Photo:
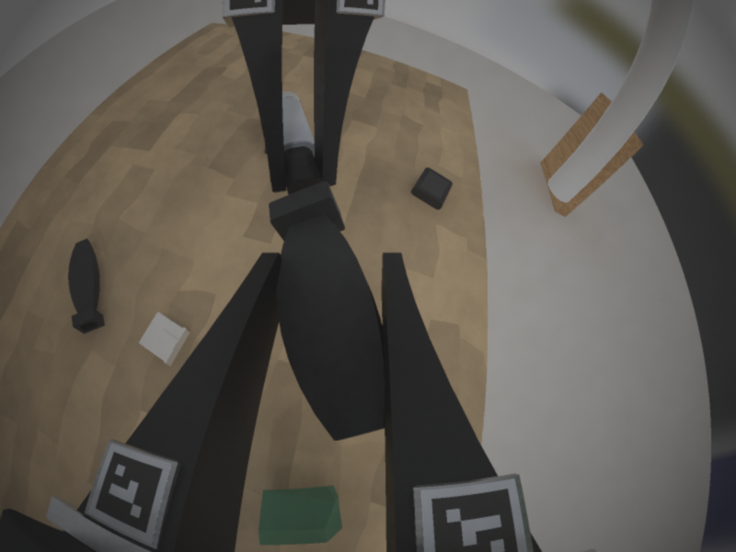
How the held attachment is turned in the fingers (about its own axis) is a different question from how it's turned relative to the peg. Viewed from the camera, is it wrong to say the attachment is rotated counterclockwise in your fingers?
No

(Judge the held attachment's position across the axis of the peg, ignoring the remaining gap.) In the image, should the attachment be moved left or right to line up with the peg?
Right

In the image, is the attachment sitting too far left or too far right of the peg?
Left

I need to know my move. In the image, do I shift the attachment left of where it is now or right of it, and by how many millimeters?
Right of it, 2 mm

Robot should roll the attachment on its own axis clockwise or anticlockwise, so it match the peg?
clockwise

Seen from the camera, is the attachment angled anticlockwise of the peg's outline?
Yes

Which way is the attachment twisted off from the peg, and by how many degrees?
Counterclockwise, 17°

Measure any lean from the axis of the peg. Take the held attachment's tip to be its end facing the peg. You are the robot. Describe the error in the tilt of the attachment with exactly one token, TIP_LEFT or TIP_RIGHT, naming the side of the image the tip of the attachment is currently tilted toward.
TIP_RIGHT

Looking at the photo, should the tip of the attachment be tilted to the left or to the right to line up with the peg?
To the left.
